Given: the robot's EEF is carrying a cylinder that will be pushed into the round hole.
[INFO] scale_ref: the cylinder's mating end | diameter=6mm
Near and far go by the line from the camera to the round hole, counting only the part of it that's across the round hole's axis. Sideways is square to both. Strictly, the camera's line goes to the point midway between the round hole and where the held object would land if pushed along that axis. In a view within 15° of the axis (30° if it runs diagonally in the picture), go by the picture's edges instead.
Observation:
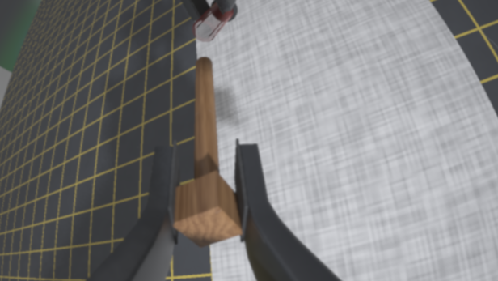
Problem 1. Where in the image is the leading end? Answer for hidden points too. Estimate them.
[204, 63]
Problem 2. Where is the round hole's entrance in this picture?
[203, 31]
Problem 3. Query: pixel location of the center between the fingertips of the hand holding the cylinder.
[206, 159]
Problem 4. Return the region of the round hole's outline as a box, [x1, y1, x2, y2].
[196, 23, 211, 38]
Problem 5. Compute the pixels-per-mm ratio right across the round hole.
2.5
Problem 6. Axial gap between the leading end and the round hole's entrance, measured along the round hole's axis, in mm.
17 mm
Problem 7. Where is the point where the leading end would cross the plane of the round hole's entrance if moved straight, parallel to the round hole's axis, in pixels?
[219, 43]
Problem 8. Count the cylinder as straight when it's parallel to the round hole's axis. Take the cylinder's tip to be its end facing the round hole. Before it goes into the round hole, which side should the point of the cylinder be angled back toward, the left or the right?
It should be angled back toward the right.
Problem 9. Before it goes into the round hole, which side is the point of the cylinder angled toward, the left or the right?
It's angled toward the left.
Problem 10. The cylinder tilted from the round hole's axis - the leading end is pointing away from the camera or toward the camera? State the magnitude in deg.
away, 15°
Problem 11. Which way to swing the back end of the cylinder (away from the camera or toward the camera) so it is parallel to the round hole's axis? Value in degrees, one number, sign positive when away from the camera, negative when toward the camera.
15
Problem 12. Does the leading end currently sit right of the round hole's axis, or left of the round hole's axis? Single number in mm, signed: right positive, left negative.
8
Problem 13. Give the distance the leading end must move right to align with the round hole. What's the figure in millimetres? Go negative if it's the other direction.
-8
